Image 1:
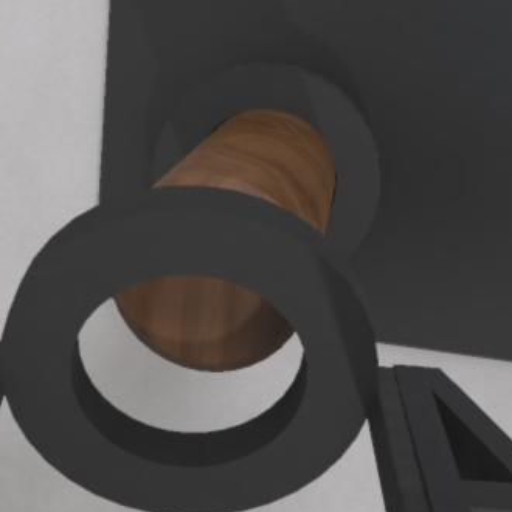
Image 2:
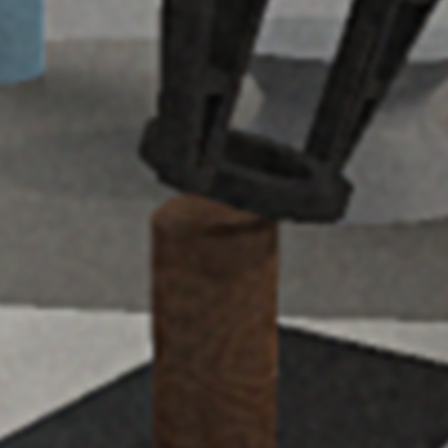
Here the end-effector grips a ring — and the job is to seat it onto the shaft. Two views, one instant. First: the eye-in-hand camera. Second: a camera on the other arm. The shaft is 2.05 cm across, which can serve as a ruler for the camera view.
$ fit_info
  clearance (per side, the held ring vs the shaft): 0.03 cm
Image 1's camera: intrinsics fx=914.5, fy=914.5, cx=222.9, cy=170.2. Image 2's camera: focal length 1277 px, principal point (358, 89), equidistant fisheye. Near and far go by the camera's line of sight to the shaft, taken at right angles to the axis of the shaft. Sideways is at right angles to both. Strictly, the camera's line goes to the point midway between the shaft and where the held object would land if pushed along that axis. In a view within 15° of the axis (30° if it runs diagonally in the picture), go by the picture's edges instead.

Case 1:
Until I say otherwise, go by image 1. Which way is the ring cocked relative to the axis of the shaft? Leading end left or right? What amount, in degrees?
Left, 14°

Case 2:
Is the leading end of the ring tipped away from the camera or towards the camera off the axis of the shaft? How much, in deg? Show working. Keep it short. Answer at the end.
Leading end at (191, 344)
10 mm back along its center line: (185, 416)
If it were straight, that would be at (166, 390)
The difference has a component of 14.9 px away from the camera
At about 10.84 px/mm, that's 14.9 / 10.84 = 1.4 mm
Its back end leans asin(1.4 / 10) = 8° that way, so its leading end points towards the camera
So: Towards, 8°

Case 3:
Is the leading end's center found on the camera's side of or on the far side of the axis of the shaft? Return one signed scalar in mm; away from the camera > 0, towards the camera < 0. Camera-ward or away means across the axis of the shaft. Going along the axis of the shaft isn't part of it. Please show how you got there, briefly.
Image 1: leading end at (191, 344), shaft at (205, 280)
Image 2: leading end at (241, 183), shaft at (215, 207)
Let g be the gap along the axis, d the offset away from image 1's camera, and s the offset to the right in image 1
s ≈ 1.8 mm
In image 1 it looks 5.8 mm out along the axis: 0.37 g + 0.93 d - 0.03 s = 5.8
In image 2 it looks 3.8 mm out along the axis: 0.96 g - 0.24 d + 0.16 s = 3.8
Solving: g = 4.8 mm, d = 4.4 mm
So: +4.4

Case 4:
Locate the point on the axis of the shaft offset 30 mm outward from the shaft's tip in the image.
(120, 425)

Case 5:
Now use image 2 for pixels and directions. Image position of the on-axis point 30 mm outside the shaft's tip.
(219, 17)

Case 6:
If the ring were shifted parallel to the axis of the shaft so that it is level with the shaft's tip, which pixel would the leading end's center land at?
(240, 212)

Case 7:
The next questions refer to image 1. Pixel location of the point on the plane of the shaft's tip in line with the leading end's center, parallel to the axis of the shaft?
(200, 326)
